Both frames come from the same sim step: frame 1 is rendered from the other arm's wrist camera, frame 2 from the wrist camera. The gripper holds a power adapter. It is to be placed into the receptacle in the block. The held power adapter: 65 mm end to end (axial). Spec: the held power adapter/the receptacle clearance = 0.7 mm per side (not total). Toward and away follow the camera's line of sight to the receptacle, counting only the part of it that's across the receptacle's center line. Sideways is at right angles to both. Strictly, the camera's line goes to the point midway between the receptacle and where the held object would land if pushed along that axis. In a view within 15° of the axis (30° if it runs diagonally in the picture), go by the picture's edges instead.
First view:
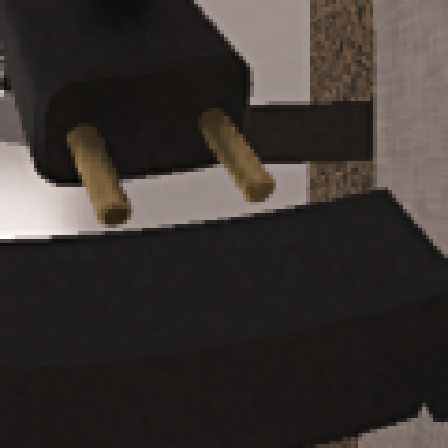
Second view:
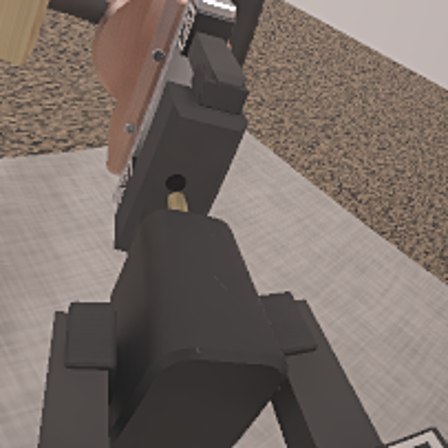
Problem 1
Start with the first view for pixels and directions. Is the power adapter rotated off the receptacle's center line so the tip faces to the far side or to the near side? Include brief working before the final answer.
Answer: Tip at (191, 205)
50 mm back along its center line: (96, 32)
If it were straight, that would be at (118, 39)
The difference has a component of 14.9 px to the near side
At about 4.89 px/mm, that's 14.9 / 4.89 = 3.0 mm
Its rear end leans asin(3.0 / 50) = 3° that way, so its tip points to the far side
So: far side
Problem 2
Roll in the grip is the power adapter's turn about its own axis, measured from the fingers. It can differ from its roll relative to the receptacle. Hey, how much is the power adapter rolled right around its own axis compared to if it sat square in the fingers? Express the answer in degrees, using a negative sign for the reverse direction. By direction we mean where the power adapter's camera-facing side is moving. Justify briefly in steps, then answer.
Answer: Across its tip, its midline runs from (99, 218) to (276, 189)
Square in the fingers, that would run from (103, 200) to (270, 206)
So it's rolled about 15° left
So: -15
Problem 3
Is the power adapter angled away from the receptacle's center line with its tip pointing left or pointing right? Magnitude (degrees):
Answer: 3 deg right
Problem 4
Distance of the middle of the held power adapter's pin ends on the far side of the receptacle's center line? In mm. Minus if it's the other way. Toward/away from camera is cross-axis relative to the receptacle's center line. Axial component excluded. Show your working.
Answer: The first view: tip at (191, 205), receptacle at (212, 258)
The second view: tip at (163, 228), receptacle at (164, 210)
Let g be the gap along the axis, d the offset away from the first view's camera, and s the offset to the right in the first view
s ≈ 0.2 mm
In the first view it looks 7.5 mm out along the axis: 0.7 g - 0.71 d = 7.5
In the second view it looks 5.0 mm out along the axis: 0.56 g + 0.62 d + 0.55 s = 5.0
Solving: g = 9.8 mm, d = -0.9 mm
So: -0.9
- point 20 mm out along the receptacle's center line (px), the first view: (172, 167)
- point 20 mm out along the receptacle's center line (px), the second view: (170, 252)
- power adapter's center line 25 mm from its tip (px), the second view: (172, 283)
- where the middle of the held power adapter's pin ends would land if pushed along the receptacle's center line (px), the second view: (161, 209)
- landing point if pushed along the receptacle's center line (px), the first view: (212, 252)
